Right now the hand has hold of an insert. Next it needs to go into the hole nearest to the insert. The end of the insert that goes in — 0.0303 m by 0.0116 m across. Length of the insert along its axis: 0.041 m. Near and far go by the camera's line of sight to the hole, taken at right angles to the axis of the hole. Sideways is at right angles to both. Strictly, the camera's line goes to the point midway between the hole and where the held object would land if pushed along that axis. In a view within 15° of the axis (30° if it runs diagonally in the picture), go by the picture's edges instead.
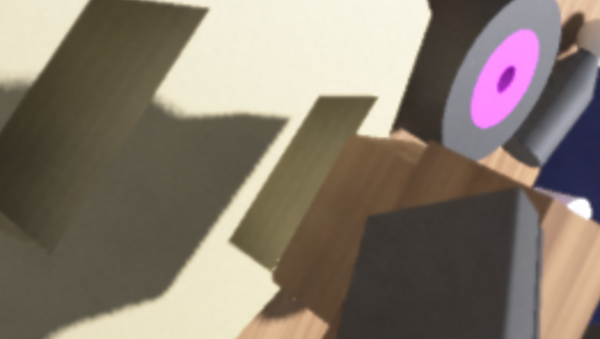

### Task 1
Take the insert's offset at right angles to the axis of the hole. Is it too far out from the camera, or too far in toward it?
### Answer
Too far in toward the camera, 7 mm.
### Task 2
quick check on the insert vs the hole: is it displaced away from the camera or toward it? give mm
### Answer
toward the camera, 7 mm
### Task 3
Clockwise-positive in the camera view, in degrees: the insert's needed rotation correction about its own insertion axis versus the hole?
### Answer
-2°
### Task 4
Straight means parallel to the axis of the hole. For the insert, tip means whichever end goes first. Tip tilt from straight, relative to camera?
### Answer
17° away from the camera.
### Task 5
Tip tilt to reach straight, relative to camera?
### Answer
17° toward the camera.
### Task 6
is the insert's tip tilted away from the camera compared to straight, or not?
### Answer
yes
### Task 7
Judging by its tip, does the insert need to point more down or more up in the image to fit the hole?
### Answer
up
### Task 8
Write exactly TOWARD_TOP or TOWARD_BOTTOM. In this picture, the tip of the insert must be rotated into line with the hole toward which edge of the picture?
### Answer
TOWARD_TOP
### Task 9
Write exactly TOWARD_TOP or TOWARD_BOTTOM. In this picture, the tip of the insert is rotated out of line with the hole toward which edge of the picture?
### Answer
TOWARD_BOTTOM
